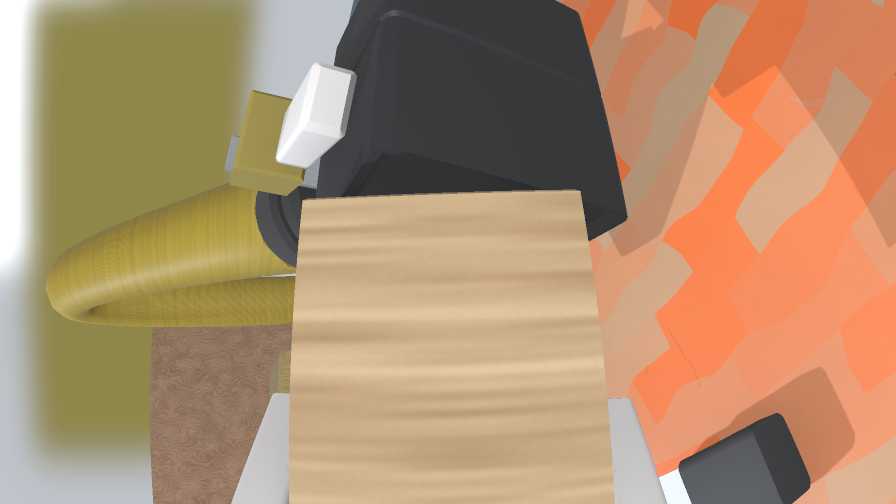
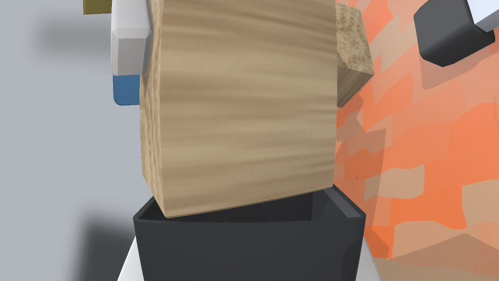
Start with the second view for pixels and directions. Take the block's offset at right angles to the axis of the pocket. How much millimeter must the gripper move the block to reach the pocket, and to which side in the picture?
6 mm to the right

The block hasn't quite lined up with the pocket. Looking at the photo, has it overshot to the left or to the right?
It has overshot to the left.

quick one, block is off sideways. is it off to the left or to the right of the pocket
to the left

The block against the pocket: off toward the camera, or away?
away
